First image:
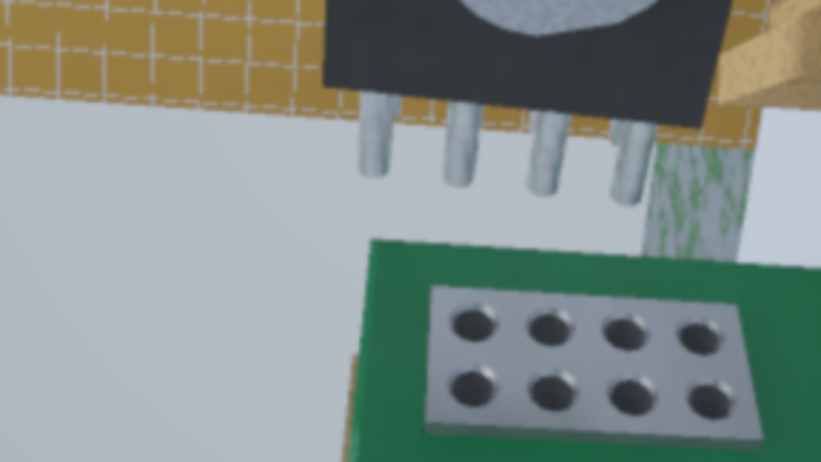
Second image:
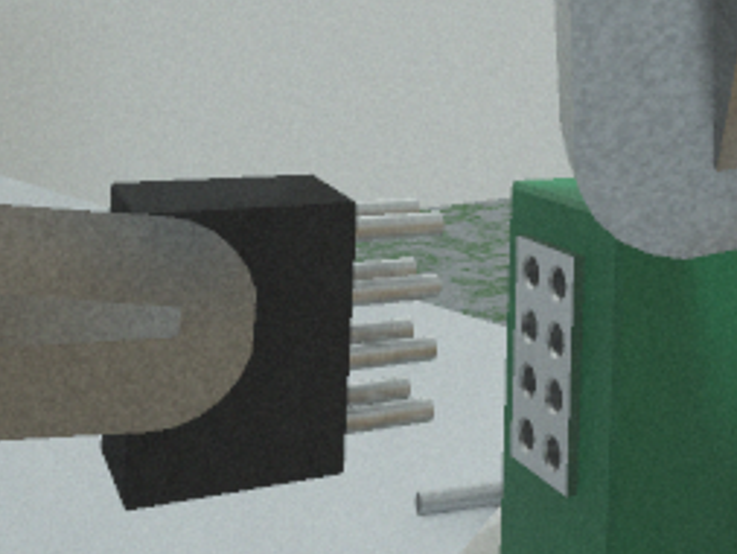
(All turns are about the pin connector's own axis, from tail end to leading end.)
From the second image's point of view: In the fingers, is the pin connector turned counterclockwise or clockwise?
Clockwise
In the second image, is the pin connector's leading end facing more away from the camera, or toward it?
Away
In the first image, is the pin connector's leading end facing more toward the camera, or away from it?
Away
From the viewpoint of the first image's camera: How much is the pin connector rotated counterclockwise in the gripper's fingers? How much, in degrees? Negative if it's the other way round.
-16.7
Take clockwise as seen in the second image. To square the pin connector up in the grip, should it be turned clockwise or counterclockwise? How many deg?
16.7° counterclockwise
